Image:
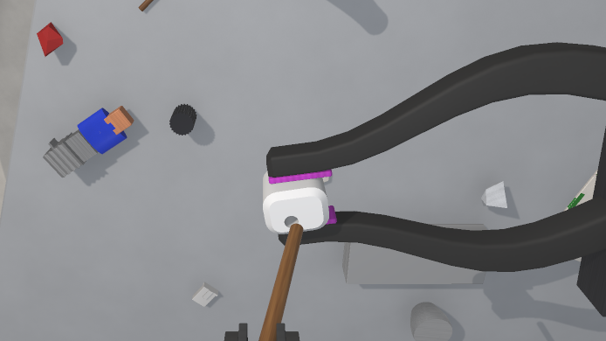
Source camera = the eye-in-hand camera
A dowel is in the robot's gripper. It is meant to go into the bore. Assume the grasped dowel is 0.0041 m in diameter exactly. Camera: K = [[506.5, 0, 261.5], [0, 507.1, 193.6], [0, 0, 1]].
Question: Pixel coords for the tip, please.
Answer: (296, 229)

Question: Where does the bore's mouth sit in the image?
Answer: (291, 221)

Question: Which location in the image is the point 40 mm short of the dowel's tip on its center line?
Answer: (271, 324)

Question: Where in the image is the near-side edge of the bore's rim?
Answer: (290, 215)

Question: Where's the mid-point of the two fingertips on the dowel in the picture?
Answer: (261, 340)

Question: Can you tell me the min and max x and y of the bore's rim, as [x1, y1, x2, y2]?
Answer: [284, 215, 298, 227]

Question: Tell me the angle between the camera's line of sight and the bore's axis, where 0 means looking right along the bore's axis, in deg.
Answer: 32.1 degrees

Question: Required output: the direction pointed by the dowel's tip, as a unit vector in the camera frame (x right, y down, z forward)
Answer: [0.21, -0.51, 0.83]

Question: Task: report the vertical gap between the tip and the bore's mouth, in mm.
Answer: 18 mm

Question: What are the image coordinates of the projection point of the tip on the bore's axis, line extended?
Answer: (294, 252)

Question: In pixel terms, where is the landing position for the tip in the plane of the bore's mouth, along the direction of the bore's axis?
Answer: (293, 199)

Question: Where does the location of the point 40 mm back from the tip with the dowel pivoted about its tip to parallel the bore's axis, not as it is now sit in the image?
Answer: (307, 321)

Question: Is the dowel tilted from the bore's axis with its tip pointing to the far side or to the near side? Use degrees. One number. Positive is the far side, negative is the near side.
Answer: -1.3

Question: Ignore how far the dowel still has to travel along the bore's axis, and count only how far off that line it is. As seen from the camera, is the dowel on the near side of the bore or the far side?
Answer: near

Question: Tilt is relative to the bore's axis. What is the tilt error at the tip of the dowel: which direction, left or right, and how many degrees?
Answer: Right, 12.1°

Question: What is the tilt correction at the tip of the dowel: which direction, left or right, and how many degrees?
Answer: Left, 12.1°
